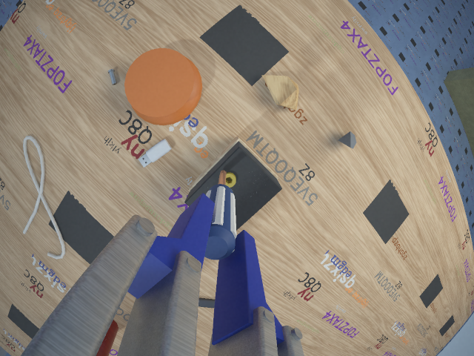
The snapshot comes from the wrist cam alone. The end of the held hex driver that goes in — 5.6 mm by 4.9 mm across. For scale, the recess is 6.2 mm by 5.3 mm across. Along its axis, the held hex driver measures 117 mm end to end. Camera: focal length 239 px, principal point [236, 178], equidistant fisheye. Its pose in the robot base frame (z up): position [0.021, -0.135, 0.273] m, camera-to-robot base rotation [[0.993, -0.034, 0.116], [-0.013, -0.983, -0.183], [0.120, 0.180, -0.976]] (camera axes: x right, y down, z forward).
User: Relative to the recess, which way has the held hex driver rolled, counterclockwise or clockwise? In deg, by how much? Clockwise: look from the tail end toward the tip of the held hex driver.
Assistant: Unclear from this view: somewhere between 34° clockwise and 5° counterclockwise. A closer look or another angle would help.
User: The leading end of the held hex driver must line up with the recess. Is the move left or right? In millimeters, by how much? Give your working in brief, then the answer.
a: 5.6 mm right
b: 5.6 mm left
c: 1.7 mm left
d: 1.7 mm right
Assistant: Tip at [223, 172], recess at [228, 180]
Gap along the axis ≈ 0.2 mm
Pushed straight in, it lands at [223, 172]
Its miss has a component of 6.4 px left
Scale that way ≈ 1.14 px/mm
Offset = 6.4 / 1.14 = 5.6 mm
Answer: a
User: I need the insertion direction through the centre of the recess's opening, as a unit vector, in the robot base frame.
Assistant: [0.11, 0.11, -0.99]
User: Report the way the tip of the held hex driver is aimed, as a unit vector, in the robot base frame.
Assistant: [0.10, 0.10, -0.99]
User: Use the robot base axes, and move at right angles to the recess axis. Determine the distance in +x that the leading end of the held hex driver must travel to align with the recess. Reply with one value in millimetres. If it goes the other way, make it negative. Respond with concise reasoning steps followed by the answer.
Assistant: Move right ≈ 5.6 mm, along [0.99, -0.14, 0.10]
Move away from the camera ≈ 6.5 mm, along [-0.13, -0.98, -0.13]
x: 5.6 × 0.99 + 6.5 × -0.13 = 4.7 mm
Answer: 4.7
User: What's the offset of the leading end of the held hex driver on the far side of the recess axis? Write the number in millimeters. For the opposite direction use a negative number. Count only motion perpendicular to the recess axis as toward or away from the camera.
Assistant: -6.5
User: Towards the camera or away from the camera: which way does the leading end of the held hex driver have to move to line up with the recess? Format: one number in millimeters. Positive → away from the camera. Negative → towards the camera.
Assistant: 6.5
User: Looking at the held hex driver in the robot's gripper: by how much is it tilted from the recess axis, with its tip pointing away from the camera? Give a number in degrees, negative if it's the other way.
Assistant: 1
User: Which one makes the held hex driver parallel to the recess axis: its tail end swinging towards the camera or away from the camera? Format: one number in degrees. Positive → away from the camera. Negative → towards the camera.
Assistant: 1
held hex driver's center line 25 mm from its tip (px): [222, 181]
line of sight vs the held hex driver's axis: 15°
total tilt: 1°
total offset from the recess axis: 8.6 mm
